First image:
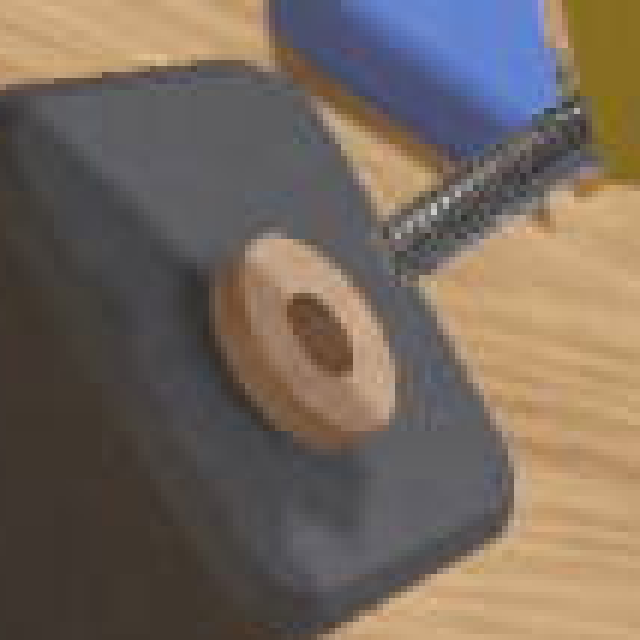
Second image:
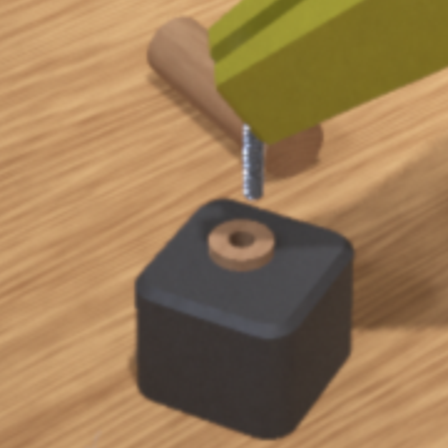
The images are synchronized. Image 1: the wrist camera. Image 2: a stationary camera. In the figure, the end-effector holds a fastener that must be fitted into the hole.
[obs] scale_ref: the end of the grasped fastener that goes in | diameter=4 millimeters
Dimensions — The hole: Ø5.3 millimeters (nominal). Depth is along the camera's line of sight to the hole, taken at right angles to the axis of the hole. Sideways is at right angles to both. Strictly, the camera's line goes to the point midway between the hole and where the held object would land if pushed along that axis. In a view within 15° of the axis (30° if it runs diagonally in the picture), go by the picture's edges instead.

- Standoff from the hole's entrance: 9 mm
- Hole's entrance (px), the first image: [321, 334]
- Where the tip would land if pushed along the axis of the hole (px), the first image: [285, 326]
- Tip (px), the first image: [394, 254]
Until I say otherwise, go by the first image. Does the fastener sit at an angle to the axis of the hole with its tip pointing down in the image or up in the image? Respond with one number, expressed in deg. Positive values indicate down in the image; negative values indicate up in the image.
0
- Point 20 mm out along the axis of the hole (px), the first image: [580, 165]
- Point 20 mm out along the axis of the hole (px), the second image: [241, 151]
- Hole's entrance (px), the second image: [241, 239]
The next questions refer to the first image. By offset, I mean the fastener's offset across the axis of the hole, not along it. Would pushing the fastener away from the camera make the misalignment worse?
No
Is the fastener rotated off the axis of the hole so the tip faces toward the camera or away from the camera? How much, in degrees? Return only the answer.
0 deg
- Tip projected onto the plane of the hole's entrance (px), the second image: [253, 232]
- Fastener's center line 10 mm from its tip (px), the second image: [253, 150]
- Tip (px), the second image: [253, 195]
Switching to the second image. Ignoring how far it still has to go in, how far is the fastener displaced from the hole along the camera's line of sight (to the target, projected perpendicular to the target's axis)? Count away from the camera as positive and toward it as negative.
+2 mm
